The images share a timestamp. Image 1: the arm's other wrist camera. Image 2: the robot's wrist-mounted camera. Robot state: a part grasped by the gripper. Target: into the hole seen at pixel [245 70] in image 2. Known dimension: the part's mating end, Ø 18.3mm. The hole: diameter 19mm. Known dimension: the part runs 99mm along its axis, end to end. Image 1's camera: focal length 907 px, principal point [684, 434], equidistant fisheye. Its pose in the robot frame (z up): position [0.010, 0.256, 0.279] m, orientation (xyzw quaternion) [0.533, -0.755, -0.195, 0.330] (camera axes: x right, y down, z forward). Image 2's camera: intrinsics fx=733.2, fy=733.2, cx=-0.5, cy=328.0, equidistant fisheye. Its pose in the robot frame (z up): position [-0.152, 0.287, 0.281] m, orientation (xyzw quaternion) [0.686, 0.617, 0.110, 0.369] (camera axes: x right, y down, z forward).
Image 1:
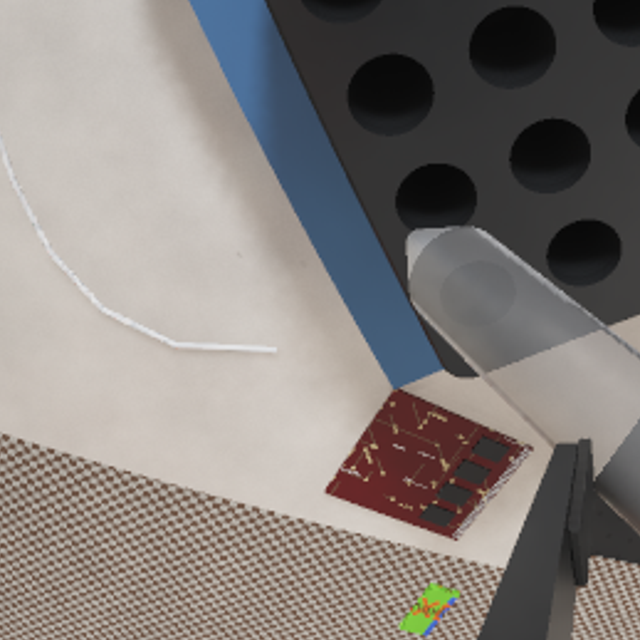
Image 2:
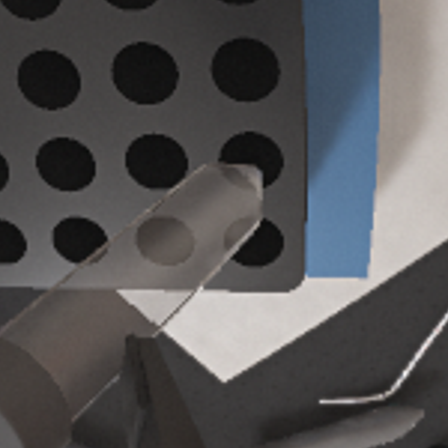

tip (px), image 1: [417, 240]
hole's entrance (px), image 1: [436, 200]
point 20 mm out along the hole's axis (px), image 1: [442, 242]
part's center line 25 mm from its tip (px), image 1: [479, 296]
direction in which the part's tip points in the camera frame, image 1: [-0.63, -0.53, 0.57]
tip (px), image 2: [252, 174]
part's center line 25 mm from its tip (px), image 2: [206, 218]
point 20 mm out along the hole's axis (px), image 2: [244, 98]
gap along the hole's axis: 37.8 mm
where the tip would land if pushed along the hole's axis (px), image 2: [254, 110]
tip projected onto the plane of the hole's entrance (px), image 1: [409, 160]
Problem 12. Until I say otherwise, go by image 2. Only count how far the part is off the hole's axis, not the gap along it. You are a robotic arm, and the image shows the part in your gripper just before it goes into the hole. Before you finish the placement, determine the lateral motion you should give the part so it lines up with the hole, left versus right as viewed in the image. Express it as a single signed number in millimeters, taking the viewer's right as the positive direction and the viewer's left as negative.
-2.9 mm
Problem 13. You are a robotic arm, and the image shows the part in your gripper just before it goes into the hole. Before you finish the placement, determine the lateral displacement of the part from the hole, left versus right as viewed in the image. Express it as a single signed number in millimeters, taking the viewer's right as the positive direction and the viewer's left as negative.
+2.9 mm
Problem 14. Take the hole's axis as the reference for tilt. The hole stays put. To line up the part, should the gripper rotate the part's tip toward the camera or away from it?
Rotate the tip 3° toward the camera.
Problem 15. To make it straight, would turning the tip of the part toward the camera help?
Yes
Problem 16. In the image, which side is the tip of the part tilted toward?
Right
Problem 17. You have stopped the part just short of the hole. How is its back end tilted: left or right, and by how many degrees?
Left, 22°
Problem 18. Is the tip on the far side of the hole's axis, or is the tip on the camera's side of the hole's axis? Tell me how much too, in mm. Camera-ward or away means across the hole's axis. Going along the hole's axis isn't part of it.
11.7 mm to the far side
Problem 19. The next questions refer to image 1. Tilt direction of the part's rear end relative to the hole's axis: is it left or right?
right
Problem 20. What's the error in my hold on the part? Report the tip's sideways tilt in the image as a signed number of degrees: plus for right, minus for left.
-22°
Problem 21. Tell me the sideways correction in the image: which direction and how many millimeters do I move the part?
Right, 4.9 mm
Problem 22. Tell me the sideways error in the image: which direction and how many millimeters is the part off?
Left, 4.9 mm
